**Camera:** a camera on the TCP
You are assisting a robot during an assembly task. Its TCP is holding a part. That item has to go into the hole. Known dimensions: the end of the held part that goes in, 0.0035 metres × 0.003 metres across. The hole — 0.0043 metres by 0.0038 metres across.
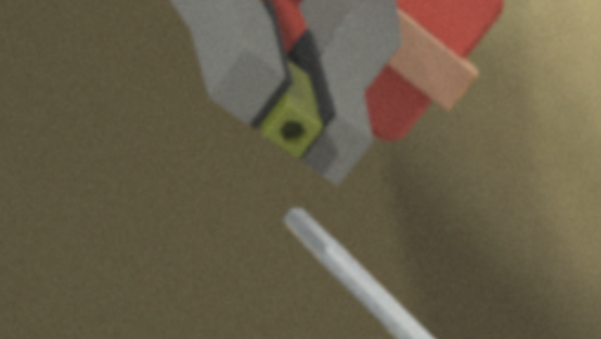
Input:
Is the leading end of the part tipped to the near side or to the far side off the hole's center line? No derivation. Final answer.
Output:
near side
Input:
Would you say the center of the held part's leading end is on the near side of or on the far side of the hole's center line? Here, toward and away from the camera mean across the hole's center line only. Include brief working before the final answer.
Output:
Leading end at (294, 217), hole at (293, 132)
Gap along the axis ≈ 34.1 mm
Pushed straight in, it lands at (274, 123)
Its miss has a component of 10.6 px to the near side
Scale that way ≈ 6.31 px/mm
Offset = 10.6 / 6.31 = 1.7 mm
Answer: near side
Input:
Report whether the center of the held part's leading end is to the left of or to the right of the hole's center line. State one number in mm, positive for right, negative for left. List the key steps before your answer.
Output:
Leading end at (294, 217), hole at (293, 132)
Gap along the axis ≈ 34.1 mm
Pushed straight in, it lands at (274, 123)
Its miss has a component of 16.6 px left
Scale that way ≈ 6.58 px/mm
Offset = 16.6 / 6.58 = 2.5 mm
Answer: -2.5
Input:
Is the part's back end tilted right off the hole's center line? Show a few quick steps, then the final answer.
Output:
Leading end at (294, 217)
20 mm back along its center line: (372, 295)
If it were straight, that would be at (307, 282)
The difference has a component of 60.5 px right
At about 7.72 px/mm, that's 60.5 / 7.72 = 7.8 mm
Its back end leans asin(7.8 / 20) = 23° that way, so its leading end points left
Answer: yes
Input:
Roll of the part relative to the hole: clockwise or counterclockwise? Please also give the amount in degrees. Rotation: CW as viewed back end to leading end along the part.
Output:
2° clockwise
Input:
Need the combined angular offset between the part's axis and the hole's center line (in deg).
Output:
26
